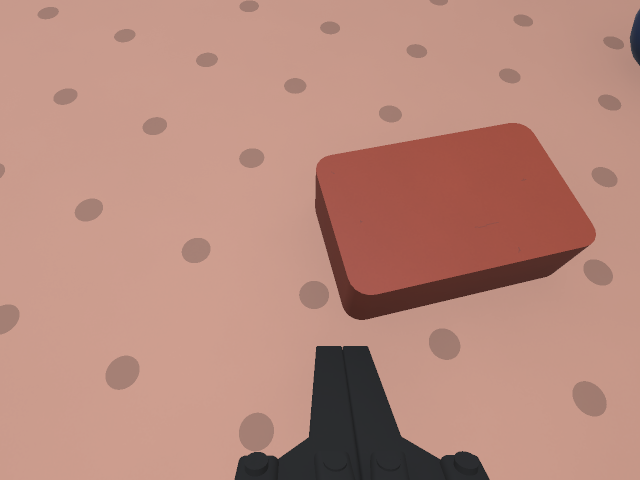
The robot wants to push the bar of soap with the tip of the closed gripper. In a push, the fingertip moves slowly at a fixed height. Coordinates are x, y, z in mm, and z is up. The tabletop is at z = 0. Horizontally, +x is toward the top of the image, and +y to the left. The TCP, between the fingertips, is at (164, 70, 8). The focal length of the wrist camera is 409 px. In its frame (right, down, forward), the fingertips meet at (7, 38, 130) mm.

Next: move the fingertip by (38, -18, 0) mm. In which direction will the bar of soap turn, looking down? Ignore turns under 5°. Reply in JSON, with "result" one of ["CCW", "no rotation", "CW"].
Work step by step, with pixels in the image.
The push goes from (341, 360) to (389, 253).
In the image, it goes mostly up.
The center of mass is at (440, 217). Projected to the push's height, it's at (437, 223).
The push's line passes left of the center of mass.
Pushing up, left of the center of mass, turns it clockwise.
Answer: {"result": "CW"}

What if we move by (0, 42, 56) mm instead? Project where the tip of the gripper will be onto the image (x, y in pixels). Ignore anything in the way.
(145, 298)

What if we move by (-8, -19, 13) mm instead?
(413, 381)

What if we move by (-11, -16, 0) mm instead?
(393, 398)

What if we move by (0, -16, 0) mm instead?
(391, 361)

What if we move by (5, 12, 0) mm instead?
(303, 343)
